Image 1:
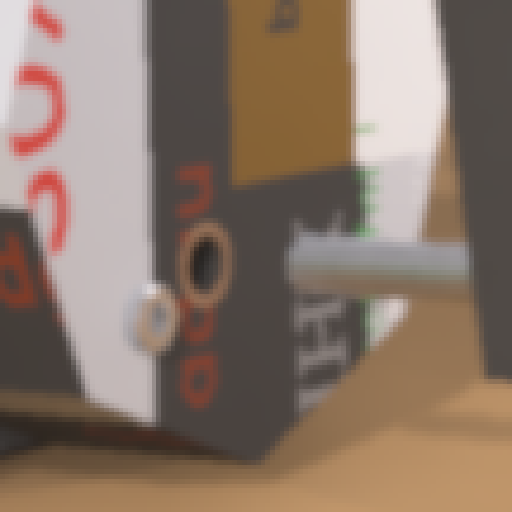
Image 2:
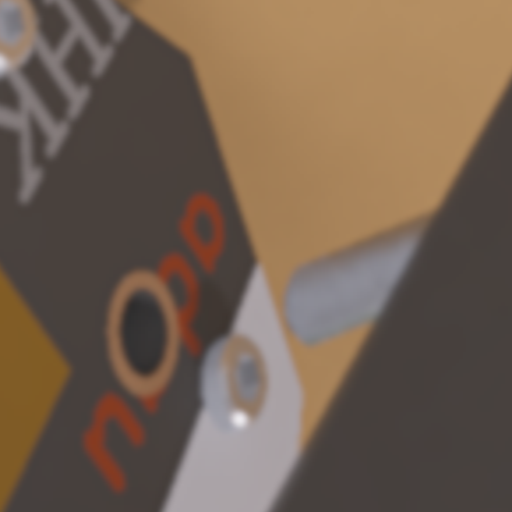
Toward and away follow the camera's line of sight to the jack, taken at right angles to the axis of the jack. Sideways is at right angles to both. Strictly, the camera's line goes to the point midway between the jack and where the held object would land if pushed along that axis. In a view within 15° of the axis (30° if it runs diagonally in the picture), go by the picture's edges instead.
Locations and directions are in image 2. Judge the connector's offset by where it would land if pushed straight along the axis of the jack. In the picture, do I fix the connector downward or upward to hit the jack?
Fix it upward in the picture.
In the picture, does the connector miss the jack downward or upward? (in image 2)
It misses downward in the picture.
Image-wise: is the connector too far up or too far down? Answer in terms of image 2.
Too far down
